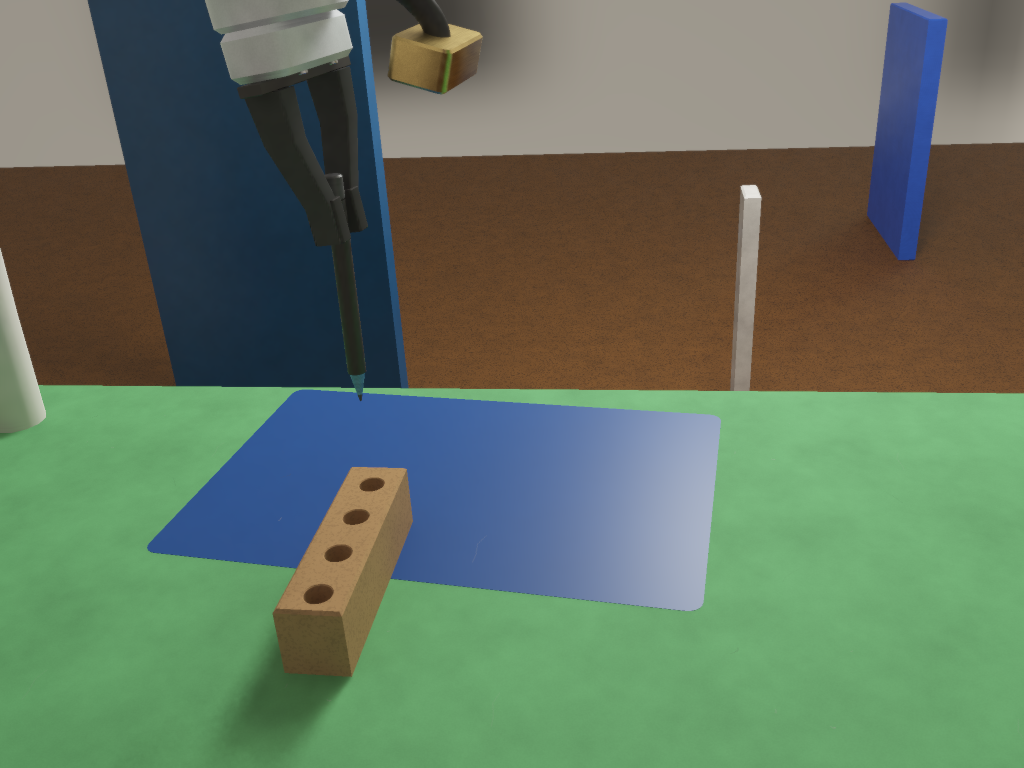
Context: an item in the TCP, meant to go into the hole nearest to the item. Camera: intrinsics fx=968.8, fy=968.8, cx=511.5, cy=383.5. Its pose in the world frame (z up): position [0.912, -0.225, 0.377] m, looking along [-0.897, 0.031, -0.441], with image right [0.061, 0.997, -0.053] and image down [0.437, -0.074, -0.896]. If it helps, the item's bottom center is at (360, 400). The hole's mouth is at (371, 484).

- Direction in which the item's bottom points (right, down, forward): [0.05, 0.92, 0.40]
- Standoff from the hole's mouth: 6.21 cm
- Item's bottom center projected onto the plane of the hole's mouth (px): (372, 485)
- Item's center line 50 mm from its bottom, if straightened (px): (350, 327)
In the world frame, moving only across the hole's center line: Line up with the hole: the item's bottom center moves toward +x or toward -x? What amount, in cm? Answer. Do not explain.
-x, 0.14 cm
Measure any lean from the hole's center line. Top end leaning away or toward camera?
away
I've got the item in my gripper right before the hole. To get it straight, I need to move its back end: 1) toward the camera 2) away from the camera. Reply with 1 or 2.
1
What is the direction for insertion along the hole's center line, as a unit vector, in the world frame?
[0.00, 0.00, -1.00]
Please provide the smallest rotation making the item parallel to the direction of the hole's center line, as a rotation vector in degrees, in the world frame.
[0, 3, 0]
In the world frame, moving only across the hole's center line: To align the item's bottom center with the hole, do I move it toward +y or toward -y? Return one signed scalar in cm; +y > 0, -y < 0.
-0.07
